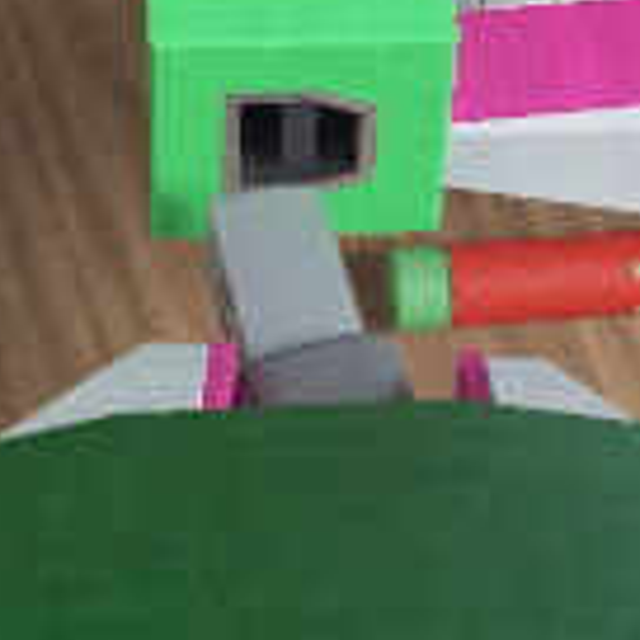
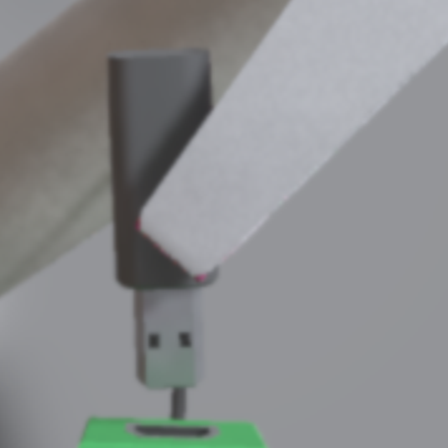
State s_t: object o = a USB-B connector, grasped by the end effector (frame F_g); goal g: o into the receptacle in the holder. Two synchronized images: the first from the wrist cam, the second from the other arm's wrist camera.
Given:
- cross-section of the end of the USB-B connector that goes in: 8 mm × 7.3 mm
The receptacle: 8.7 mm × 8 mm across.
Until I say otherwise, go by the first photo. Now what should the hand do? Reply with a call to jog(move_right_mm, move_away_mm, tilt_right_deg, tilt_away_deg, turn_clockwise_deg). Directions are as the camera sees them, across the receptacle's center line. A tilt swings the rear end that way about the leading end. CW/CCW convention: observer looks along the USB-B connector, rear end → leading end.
jog(2.8, -0.2, -12, -5, 0)
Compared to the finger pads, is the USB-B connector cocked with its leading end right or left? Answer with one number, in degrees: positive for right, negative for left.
-18
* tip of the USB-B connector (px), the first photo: (260, 220)
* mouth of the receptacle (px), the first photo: (299, 143)
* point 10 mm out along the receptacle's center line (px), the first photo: (307, 273)
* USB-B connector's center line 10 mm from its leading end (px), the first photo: (301, 359)
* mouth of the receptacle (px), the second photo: (172, 431)
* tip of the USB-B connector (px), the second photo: (170, 378)
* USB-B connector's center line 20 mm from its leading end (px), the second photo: (164, 210)
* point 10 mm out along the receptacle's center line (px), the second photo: (175, 343)
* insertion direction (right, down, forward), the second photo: [-0.03, 0.99, -0.10]
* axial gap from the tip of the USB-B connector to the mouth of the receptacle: 5.7 mm
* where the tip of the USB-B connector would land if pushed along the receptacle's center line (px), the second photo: (169, 427)
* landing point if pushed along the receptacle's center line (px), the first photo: (257, 148)
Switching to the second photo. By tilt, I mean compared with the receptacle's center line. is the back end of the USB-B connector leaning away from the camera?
no
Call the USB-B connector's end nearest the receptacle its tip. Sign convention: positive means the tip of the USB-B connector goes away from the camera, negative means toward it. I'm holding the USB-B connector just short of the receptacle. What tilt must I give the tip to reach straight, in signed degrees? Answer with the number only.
-13
